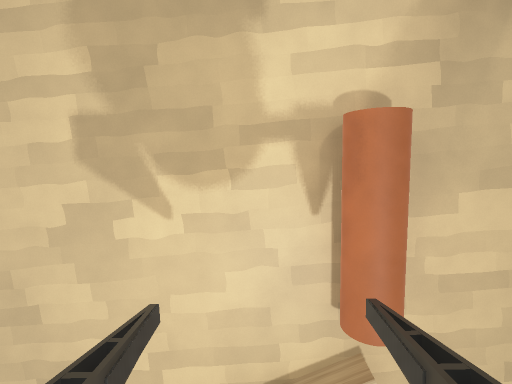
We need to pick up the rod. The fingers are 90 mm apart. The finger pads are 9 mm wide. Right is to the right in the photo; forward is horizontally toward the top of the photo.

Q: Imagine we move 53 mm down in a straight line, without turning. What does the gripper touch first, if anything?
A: Nothing
